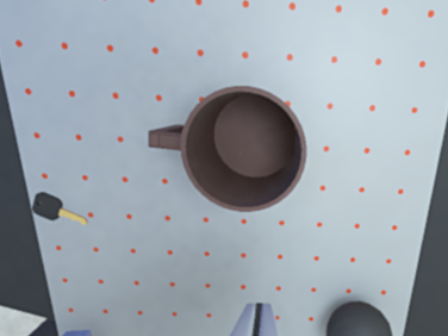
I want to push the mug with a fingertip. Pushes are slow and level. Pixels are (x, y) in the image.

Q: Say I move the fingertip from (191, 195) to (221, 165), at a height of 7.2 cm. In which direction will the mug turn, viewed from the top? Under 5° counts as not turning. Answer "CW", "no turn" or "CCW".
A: no turn
